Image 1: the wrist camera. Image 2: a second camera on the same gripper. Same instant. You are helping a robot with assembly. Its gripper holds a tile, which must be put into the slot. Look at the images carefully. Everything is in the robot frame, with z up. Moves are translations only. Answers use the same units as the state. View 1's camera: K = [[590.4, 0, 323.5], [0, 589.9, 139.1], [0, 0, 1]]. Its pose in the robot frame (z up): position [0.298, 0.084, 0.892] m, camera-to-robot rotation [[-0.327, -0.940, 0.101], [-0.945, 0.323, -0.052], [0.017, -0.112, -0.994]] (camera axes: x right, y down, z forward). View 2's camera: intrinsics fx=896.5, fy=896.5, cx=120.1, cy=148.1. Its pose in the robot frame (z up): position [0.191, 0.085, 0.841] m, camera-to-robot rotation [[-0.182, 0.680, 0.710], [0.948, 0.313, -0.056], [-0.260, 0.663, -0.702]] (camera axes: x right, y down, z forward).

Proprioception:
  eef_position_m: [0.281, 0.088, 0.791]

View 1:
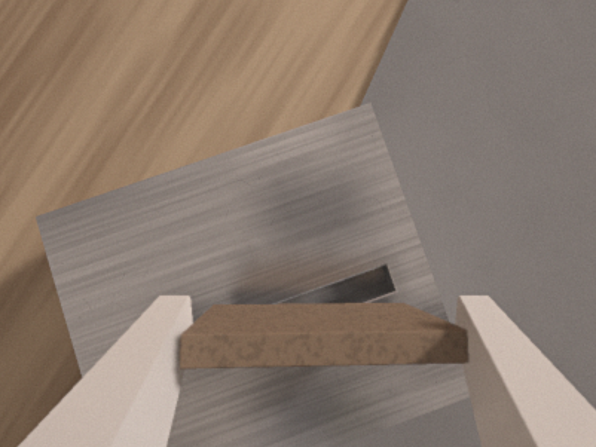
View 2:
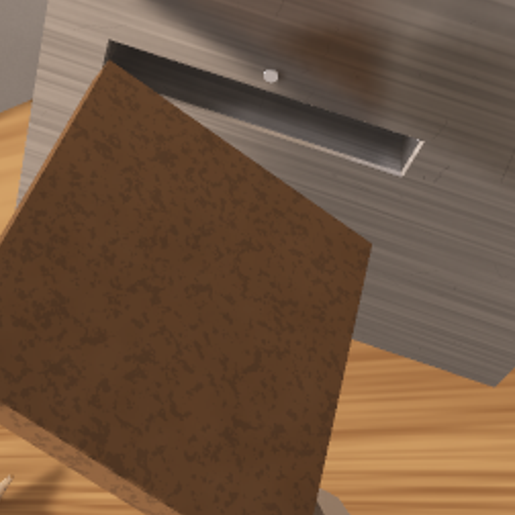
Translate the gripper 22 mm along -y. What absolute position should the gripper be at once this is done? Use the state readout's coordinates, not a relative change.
[0.281, 0.066, 0.791]
